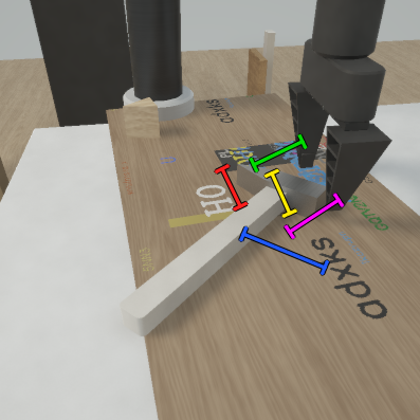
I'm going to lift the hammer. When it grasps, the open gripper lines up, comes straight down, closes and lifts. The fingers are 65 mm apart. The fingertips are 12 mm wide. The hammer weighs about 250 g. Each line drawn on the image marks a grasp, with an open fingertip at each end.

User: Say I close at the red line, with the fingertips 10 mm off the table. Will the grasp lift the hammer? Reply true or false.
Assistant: false
